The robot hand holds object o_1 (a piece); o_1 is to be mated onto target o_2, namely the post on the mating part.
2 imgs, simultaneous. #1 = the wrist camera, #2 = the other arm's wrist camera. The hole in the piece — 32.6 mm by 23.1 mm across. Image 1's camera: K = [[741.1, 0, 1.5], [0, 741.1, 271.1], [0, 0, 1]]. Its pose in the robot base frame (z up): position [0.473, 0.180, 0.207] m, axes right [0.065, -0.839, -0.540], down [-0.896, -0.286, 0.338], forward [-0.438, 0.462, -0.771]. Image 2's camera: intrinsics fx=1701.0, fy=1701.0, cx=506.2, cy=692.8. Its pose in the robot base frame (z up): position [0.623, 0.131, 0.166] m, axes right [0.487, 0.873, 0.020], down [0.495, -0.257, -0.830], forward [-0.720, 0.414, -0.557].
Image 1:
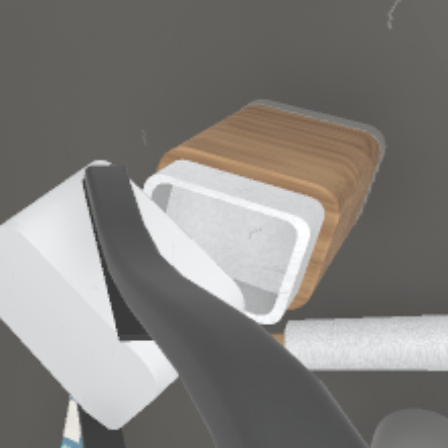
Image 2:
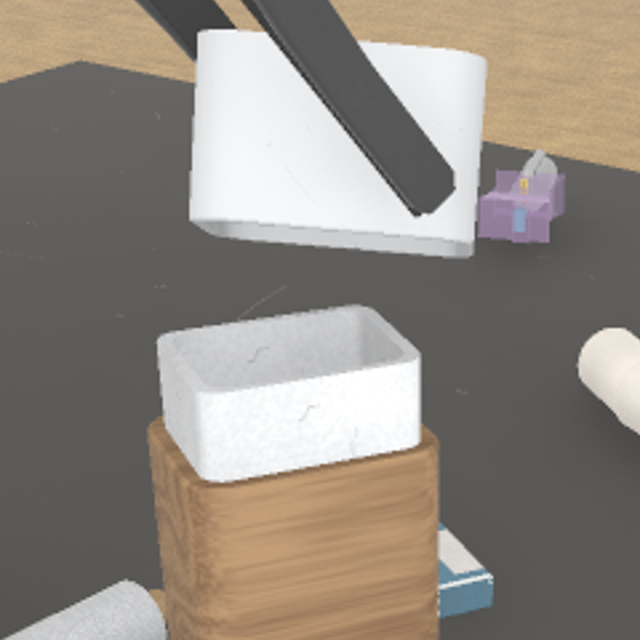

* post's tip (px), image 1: (211,248)
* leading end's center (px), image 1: (145,260)
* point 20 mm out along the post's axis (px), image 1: (174,285)
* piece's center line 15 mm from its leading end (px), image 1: (90,305)
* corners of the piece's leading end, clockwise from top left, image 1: (98,146), (258,301), (188,362), (57,228)
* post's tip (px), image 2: (287,347)
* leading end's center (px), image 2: (336,239)
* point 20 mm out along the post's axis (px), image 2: (279,202)
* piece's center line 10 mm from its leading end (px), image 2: (341,162)
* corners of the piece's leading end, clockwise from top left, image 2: (181,216), (473,241), (472,259), (213,237)
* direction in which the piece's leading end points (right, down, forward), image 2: [-0.08, 0.98, 0.17]
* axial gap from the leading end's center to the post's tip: 14.0 mm
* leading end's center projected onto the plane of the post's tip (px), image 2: (339,337)
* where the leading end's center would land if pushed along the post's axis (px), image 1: (173,237)
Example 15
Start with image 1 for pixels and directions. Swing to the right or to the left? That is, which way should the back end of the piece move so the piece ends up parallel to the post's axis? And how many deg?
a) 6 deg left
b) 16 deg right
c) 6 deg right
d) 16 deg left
b
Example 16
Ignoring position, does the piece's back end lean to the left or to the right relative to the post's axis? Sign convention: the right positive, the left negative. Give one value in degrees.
-16
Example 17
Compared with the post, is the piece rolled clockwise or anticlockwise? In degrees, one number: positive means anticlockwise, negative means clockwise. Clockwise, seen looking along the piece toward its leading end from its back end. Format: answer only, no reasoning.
-25
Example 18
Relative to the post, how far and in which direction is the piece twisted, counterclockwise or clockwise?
It's twisted 25° clockwise.
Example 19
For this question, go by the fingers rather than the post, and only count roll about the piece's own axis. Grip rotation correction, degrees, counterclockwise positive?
+25°
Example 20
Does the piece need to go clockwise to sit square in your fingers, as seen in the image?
No
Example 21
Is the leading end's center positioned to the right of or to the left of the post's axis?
left
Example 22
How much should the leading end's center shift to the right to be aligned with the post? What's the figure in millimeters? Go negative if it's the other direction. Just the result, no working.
7.7
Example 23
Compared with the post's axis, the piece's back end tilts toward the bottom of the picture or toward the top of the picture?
down
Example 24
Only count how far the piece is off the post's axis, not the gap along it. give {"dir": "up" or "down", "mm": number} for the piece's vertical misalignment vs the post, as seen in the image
{"dir": "up", "mm": 0.8}
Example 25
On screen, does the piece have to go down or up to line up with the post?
Down
